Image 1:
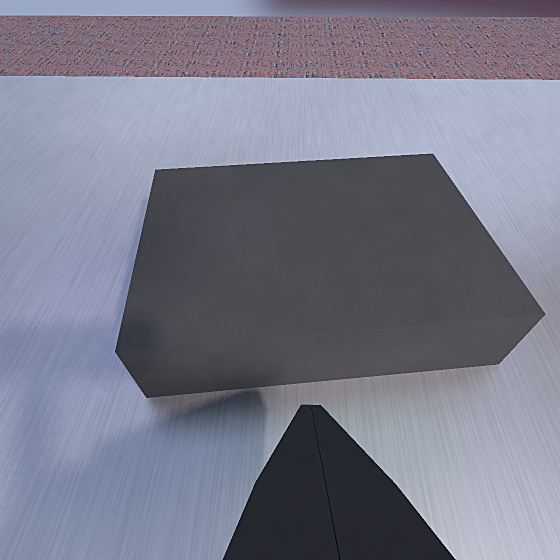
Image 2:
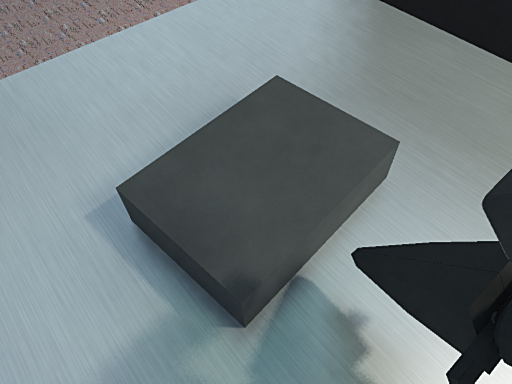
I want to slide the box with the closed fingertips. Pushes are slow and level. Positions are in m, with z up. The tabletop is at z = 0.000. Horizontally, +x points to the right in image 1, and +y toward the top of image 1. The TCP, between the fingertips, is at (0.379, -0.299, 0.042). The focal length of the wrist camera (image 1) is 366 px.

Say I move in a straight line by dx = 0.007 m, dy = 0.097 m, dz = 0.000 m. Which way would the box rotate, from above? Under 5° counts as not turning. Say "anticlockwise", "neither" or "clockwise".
neither

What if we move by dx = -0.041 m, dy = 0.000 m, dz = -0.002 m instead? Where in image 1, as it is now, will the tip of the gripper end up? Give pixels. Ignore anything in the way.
(201, 417)

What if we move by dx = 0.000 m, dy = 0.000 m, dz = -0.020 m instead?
(307, 432)

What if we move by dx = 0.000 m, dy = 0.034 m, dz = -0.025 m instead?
(303, 365)
